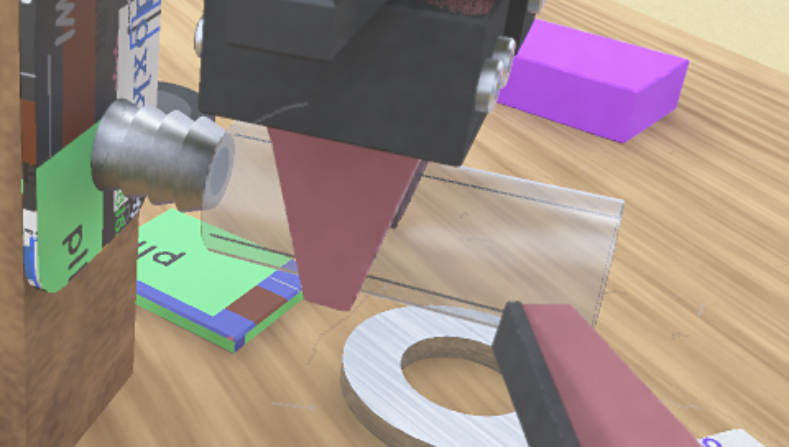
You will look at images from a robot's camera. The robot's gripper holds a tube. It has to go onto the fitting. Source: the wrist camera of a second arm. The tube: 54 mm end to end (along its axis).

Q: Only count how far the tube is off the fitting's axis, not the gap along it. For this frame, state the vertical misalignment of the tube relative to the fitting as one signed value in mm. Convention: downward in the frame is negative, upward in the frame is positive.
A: -2 mm
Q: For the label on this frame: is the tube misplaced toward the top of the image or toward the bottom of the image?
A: Bottom
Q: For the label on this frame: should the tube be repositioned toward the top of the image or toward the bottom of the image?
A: Top
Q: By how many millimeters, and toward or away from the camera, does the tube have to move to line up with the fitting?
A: 4 mm away from the camera.
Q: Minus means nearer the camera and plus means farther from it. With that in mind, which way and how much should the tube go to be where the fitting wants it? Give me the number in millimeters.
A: +4 mm
